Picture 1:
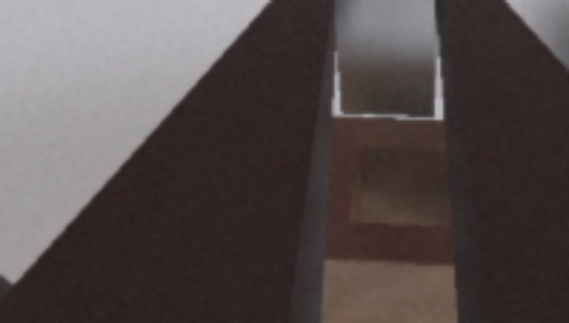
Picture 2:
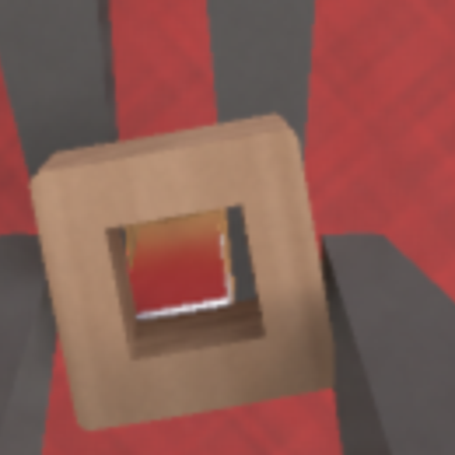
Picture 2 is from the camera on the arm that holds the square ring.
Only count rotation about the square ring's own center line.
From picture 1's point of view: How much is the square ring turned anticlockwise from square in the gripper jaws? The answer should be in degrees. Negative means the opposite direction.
-10
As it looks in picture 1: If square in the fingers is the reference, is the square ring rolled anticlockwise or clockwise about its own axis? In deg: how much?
clockwise, 10°
